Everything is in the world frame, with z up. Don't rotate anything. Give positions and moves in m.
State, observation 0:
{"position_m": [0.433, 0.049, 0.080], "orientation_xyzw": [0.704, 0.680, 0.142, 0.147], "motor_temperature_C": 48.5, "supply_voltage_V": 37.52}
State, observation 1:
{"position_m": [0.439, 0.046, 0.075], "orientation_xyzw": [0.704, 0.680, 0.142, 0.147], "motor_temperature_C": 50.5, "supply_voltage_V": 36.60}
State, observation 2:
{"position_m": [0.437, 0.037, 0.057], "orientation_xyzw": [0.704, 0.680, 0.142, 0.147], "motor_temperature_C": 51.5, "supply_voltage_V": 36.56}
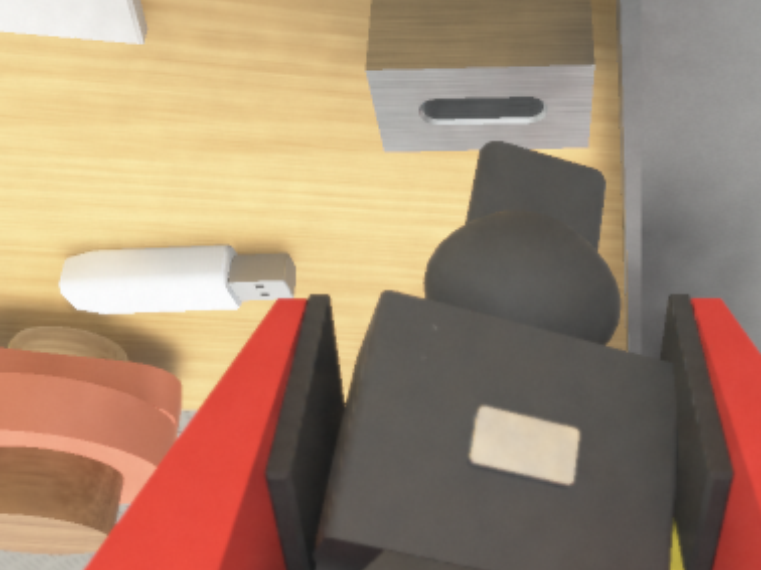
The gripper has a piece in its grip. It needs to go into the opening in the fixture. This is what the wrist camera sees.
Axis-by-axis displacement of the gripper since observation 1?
[-0.002, -0.009, -0.018]
